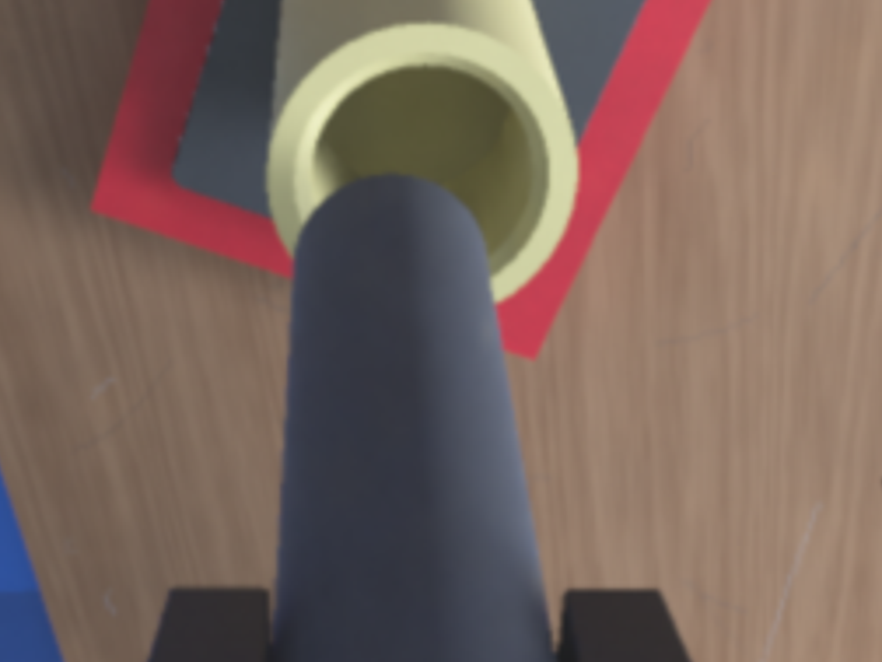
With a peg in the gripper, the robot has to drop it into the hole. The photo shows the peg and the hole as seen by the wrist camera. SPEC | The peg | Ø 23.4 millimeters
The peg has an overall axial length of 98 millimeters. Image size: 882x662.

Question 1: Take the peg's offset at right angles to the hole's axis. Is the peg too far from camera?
Yes

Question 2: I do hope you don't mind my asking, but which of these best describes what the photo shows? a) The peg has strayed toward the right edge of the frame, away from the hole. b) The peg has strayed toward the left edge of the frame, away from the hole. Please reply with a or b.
b
